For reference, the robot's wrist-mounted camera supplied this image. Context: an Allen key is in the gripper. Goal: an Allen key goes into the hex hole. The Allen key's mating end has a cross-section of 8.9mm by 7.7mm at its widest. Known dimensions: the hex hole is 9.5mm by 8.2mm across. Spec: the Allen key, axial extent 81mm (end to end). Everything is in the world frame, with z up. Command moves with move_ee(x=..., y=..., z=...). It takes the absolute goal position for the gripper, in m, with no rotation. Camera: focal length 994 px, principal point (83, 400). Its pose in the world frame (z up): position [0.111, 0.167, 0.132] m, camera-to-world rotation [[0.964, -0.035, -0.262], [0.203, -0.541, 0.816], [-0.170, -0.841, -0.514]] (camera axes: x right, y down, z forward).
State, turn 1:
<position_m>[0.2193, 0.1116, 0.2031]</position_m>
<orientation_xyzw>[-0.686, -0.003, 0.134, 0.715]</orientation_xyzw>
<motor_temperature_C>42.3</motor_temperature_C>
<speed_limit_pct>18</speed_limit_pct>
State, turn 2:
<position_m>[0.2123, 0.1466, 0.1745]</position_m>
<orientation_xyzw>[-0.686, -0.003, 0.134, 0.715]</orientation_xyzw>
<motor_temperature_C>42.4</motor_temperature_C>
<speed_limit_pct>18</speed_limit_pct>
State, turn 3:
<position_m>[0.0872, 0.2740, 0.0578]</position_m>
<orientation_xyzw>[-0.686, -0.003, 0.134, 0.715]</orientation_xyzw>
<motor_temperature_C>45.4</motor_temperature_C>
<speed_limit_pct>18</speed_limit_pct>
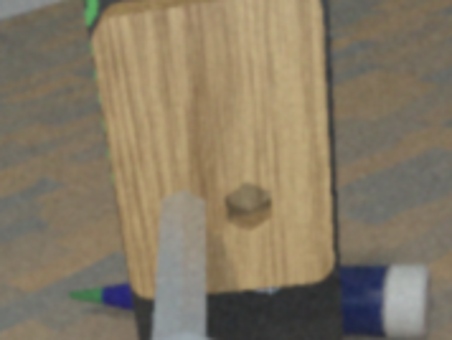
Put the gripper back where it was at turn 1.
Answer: move_ee(x=0.2193, y=0.1116, z=0.2031)
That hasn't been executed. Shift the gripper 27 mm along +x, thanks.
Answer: move_ee(x=0.1142, y=0.2740, z=0.0578)
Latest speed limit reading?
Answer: 18%
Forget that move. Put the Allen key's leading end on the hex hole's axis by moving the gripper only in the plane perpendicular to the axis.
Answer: move_ee(x=0.0986, y=0.2750, z=0.0530)
